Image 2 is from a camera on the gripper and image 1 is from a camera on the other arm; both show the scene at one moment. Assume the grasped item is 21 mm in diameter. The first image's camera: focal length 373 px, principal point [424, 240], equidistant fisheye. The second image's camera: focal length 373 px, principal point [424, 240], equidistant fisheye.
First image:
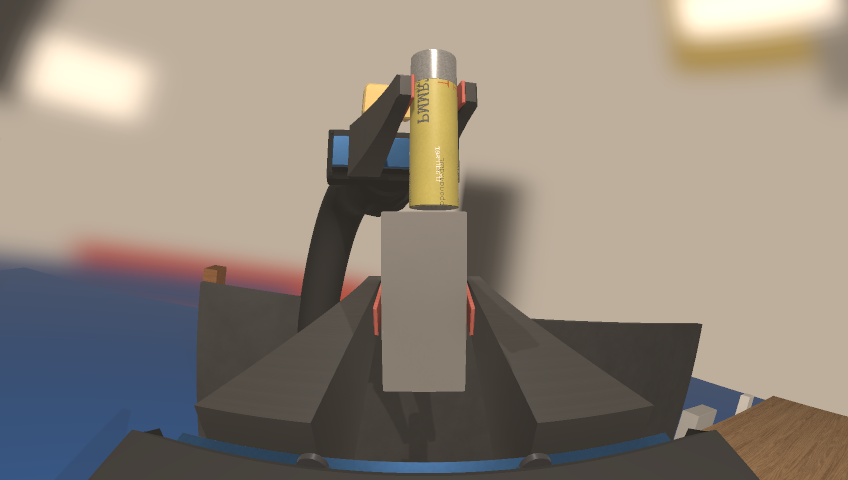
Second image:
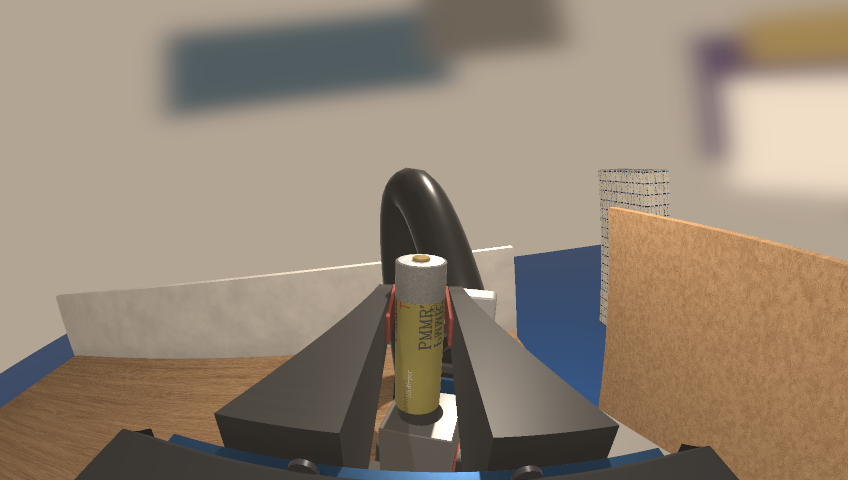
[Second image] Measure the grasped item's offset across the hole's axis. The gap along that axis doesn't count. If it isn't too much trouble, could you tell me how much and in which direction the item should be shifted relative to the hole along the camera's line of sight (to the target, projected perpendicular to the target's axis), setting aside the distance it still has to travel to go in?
4 mm toward the camera
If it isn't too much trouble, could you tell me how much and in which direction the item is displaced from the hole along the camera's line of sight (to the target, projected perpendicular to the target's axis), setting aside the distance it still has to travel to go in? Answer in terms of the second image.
4 mm away from the camera
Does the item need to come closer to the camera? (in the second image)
Yes.
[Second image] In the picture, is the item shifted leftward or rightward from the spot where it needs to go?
It's shifted leftward.
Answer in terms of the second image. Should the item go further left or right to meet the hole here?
right
